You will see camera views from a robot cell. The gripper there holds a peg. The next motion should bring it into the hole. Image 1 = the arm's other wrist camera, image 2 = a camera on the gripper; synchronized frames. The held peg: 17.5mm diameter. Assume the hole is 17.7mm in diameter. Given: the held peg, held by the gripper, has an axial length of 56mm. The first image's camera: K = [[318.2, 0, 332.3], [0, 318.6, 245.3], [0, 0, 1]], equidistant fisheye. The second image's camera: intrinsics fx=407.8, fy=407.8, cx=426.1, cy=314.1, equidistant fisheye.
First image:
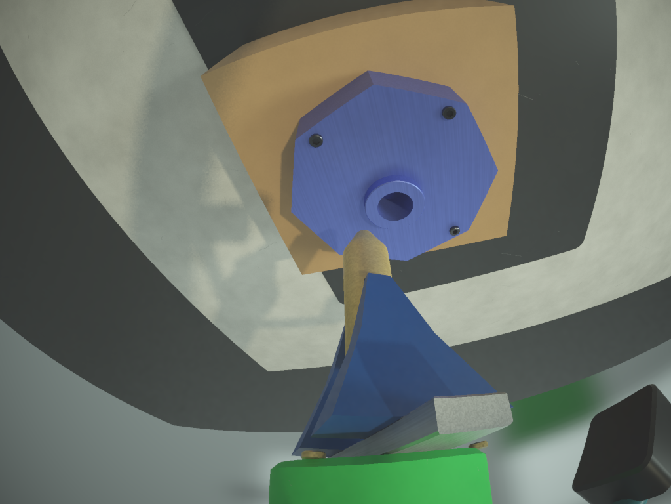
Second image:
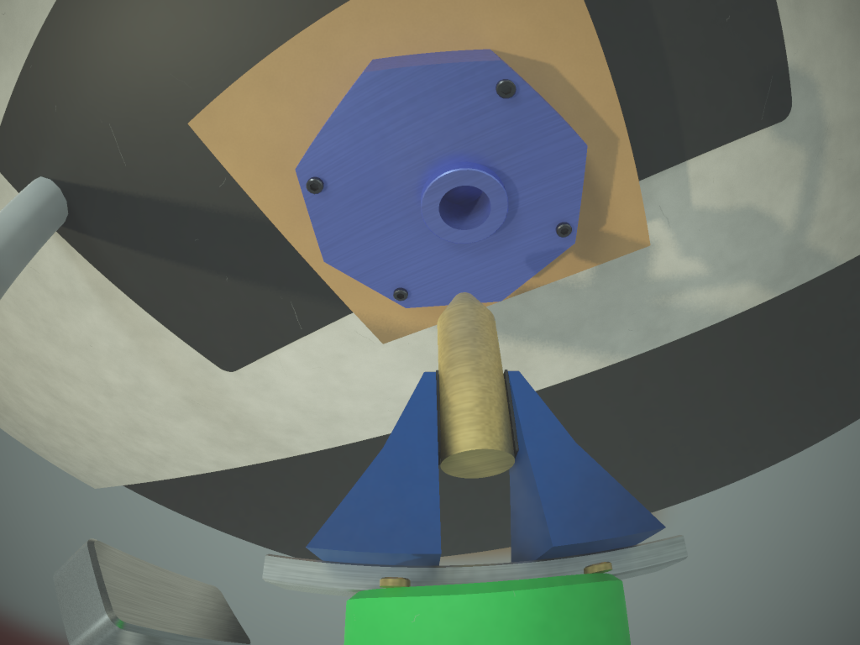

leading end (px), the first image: x=363, y=235
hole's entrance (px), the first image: x=395, y=206
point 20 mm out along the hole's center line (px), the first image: x=401, y=235
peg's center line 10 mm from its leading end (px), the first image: x=365, y=253
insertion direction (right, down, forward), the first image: [0.00, -0.71, 0.70]
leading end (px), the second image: x=464, y=300
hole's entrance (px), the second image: x=465, y=208
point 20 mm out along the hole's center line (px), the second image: x=470, y=242
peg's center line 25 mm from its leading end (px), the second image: x=469, y=362
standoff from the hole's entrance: 25.6 mm
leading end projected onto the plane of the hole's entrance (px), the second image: x=459, y=251
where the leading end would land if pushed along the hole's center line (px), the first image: x=359, y=198
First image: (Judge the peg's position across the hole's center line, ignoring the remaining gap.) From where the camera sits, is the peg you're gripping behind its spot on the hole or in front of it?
In front
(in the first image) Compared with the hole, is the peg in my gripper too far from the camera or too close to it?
It's too close to the camera.
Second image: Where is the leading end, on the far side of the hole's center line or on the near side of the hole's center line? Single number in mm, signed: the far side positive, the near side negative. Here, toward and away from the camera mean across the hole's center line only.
+18.0
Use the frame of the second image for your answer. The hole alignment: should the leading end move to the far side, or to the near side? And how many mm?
18.0 mm to the near side
